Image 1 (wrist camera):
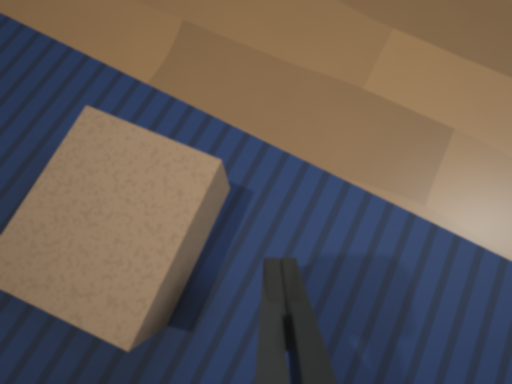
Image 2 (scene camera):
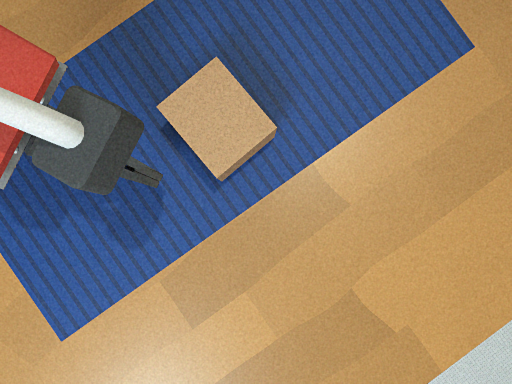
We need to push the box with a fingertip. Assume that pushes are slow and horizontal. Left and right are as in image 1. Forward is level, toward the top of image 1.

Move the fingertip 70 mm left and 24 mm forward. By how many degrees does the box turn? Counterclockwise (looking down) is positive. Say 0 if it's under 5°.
0

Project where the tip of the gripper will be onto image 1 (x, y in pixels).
(107, 214)

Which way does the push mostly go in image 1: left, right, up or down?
left

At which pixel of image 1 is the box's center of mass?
(129, 223)
